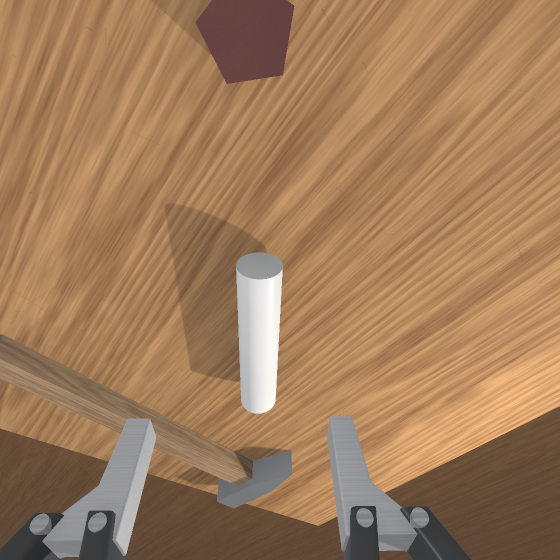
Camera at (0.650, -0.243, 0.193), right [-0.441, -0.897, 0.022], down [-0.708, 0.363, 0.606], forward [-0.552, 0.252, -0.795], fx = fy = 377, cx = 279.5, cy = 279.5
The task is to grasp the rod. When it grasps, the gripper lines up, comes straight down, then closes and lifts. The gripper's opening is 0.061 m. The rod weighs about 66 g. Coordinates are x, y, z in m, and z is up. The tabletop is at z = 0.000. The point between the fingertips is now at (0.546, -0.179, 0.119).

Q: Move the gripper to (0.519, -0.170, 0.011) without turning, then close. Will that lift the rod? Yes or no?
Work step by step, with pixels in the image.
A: Open fingertips: (210, 294) and (308, 293)
Their height above the table: 0.011 m
Way in: clear.
The fingers overlap it by 0.017 m from their tips.
Width at the pads: 0.027 m
Once gripped, the pads press on it head-on.
Weight: about 66 g
Center of mass: (258, 341), 0.040 m horizontally from the middle of where it's gripped
The pads can hold that.
Answer: Yes

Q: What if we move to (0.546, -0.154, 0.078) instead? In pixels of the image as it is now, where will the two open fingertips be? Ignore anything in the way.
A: (129, 360) and (265, 359)

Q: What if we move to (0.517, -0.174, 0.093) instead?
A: (199, 410) and (334, 409)
